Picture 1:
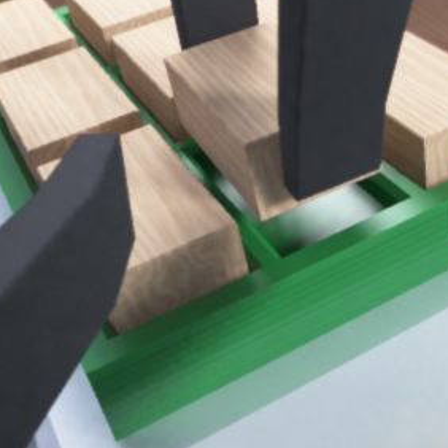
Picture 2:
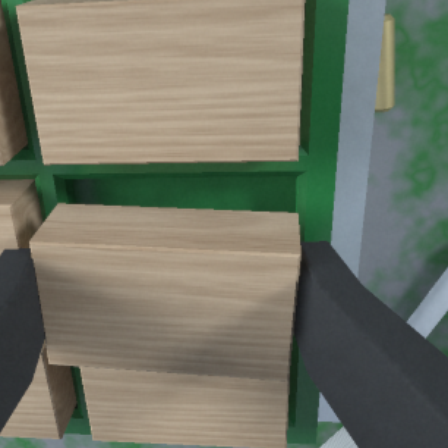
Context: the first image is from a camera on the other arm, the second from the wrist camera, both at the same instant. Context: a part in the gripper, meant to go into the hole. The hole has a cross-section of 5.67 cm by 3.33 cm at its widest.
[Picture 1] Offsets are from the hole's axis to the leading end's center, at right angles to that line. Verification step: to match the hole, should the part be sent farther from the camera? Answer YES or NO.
YES
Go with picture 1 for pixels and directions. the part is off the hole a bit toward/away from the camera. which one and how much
toward, 0.7 mm
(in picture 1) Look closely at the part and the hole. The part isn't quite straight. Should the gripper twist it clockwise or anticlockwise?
anticlockwise
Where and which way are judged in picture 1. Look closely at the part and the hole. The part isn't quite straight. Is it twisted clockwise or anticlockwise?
clockwise
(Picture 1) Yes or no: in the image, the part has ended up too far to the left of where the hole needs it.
Yes
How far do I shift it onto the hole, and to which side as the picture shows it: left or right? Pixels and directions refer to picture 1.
2.1 mm to the right
